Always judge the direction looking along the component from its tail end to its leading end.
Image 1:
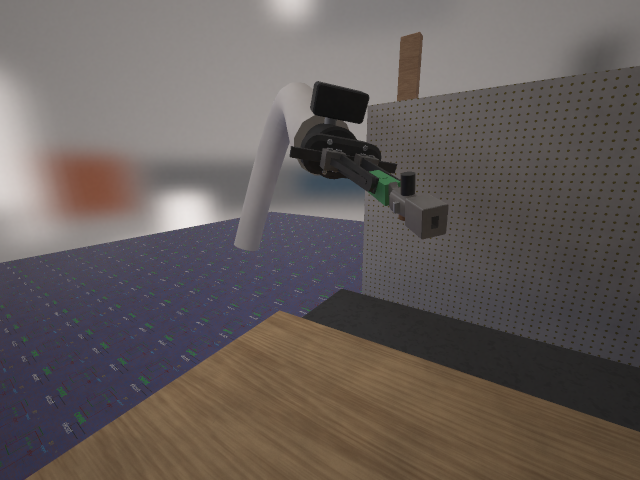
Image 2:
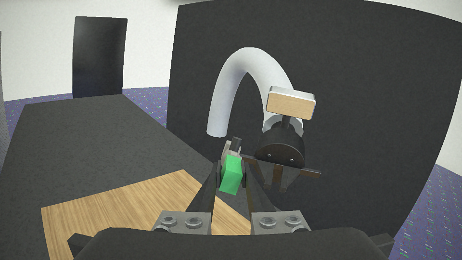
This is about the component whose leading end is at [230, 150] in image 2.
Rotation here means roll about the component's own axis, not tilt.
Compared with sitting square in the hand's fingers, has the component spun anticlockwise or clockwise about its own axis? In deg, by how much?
clockwise, 18°
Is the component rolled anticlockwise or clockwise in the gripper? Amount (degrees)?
clockwise, 18°
